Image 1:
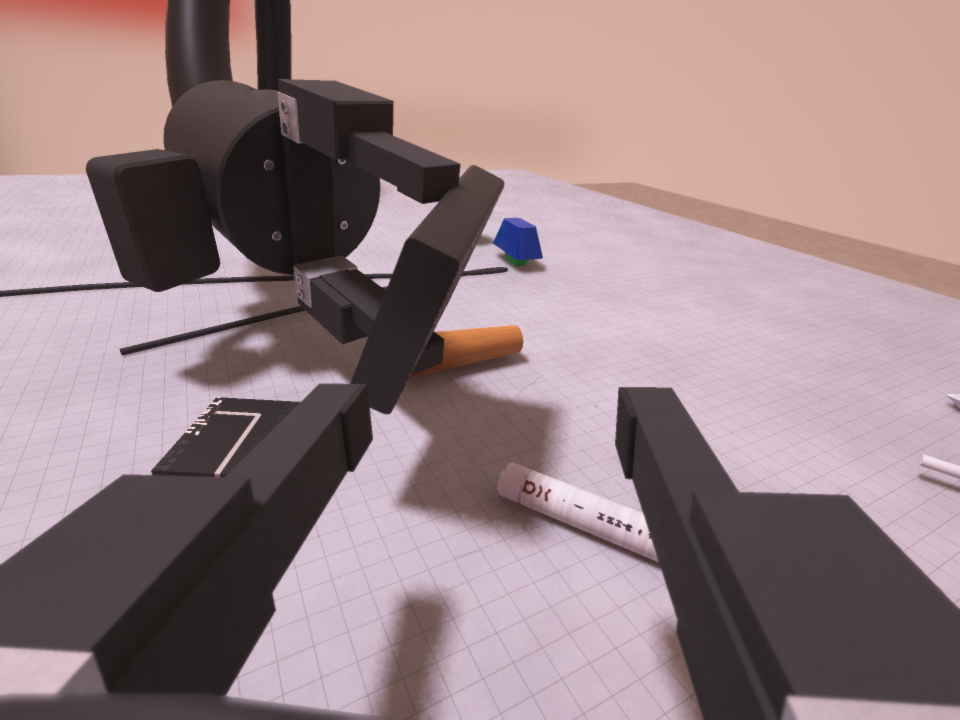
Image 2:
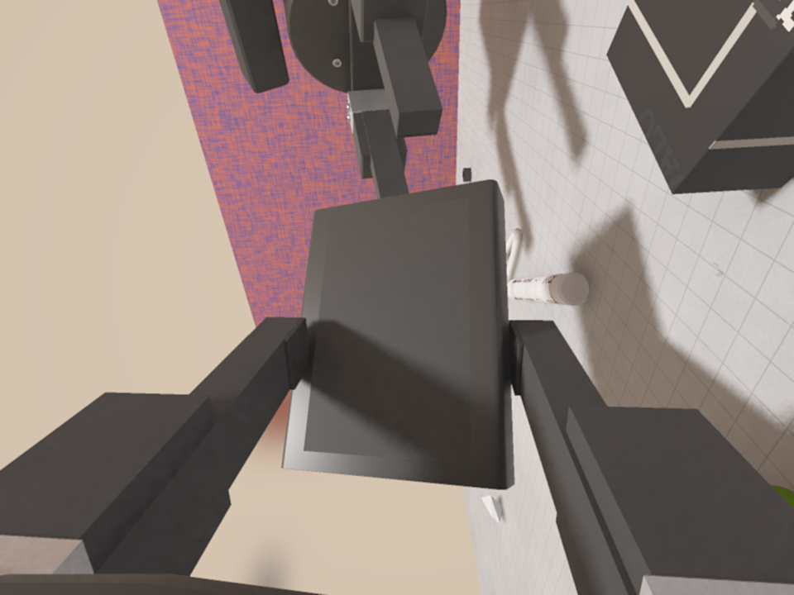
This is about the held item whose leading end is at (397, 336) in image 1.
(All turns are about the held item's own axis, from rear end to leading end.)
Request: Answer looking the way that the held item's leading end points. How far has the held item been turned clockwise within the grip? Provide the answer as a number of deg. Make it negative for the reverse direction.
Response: -18

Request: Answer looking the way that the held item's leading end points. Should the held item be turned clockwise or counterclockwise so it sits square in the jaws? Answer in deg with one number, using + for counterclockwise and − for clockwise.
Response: -18

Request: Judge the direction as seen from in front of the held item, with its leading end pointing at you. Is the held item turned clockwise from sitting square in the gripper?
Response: Yes

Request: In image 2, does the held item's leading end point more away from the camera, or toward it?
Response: Away

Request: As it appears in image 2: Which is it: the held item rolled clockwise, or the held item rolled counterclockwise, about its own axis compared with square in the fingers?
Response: Counterclockwise

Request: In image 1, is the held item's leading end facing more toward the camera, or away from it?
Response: Toward
